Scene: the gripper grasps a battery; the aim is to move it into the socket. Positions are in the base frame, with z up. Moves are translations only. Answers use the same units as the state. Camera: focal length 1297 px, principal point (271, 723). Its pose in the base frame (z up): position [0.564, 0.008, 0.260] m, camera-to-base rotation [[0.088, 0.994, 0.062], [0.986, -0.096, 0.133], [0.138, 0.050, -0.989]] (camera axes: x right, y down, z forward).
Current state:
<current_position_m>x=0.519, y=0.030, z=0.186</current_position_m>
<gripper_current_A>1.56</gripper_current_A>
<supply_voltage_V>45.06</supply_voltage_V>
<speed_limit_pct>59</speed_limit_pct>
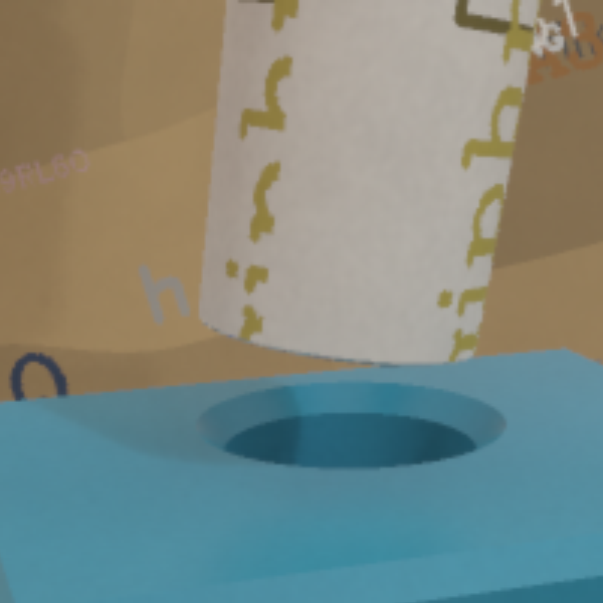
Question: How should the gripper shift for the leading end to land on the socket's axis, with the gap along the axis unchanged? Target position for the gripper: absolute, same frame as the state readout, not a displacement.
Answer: x=0.515, y=0.033, z=0.179
